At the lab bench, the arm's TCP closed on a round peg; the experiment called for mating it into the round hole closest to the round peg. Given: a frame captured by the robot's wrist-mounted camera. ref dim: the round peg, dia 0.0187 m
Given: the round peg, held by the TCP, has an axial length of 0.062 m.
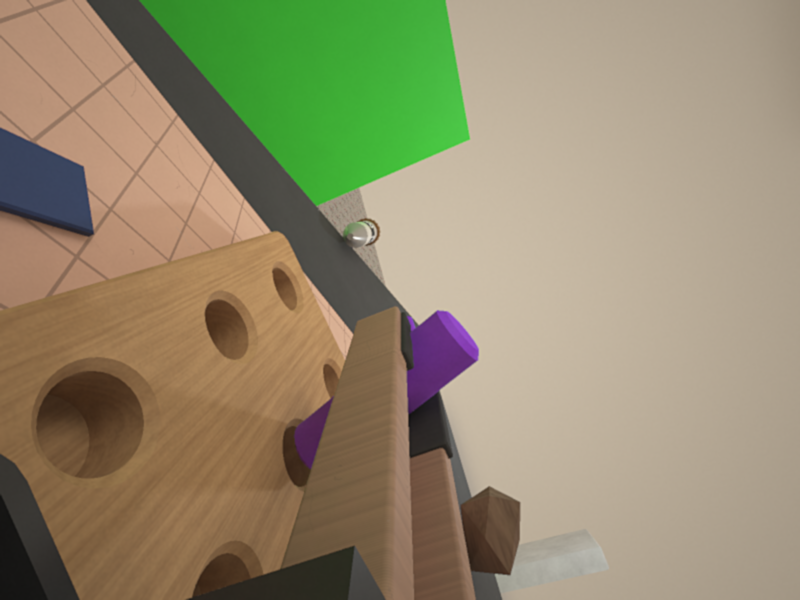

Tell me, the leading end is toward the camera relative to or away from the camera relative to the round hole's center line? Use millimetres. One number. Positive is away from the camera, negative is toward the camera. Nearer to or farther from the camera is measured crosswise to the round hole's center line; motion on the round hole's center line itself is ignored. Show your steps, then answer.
Leading end at [312, 450], round hole at [302, 453]
Gap along the axis ≈ 3.7 mm
Pushed straight in, it lands at [302, 454]
Its miss has a component of 0.1 px toward the camera
Scale that way ≈ 1.6 px/mm
Offset = 0.1 / 1.6 = 0.1 mm
=> -0.1
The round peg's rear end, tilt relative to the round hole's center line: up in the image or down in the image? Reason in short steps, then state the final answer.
Leading end at [312, 450]
50 mm back along its center line: [430, 356]
If it were straight, that would be at [459, 404]
The difference has a component of 53.6 px up in the image
At about 3.43 px/mm, that's 53.6 / 3.43 = 15.6 mm
Its rear end leans asin(15.6 / 50) = 18° that way, so its leading end points down in the image
=> Up
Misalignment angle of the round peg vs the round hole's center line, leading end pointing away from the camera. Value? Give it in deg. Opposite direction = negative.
8
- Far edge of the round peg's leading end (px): [324, 446]
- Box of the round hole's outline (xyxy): [286, 424, 317, 485]
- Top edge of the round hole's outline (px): [296, 424]
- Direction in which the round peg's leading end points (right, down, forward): [-0.75, 0.64, 0.19]
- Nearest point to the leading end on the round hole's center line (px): [312, 450]
